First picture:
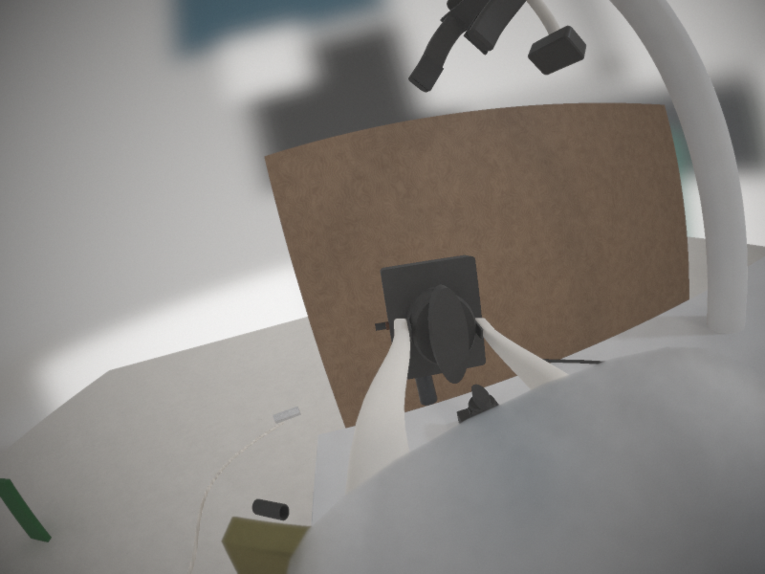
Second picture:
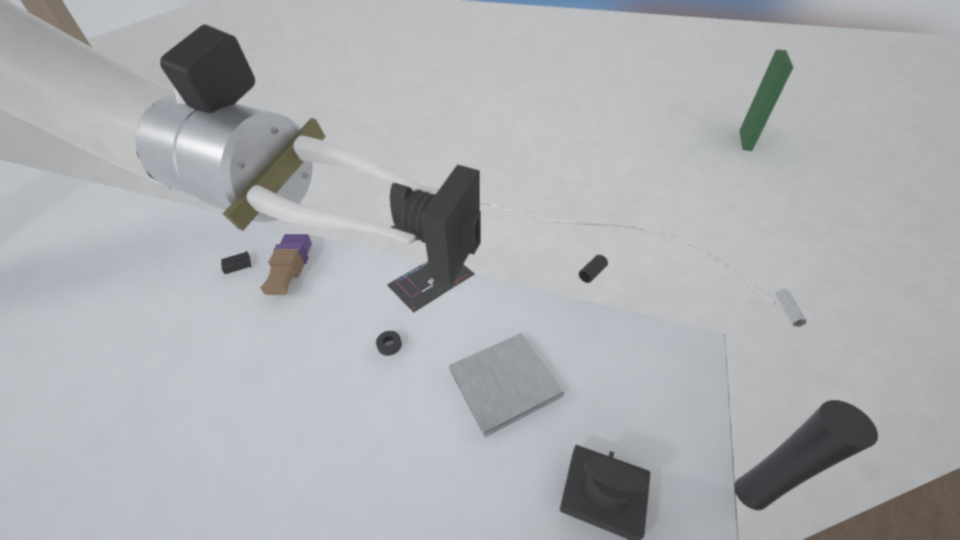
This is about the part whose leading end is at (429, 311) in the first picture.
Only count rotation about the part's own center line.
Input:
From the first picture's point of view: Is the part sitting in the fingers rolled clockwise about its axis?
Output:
No
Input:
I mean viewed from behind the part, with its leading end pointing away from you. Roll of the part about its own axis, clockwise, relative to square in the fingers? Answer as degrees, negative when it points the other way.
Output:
-9
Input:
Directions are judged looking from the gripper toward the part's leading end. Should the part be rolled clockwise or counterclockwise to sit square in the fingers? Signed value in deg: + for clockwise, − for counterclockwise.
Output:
9
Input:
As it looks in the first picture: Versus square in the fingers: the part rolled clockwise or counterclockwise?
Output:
Counterclockwise
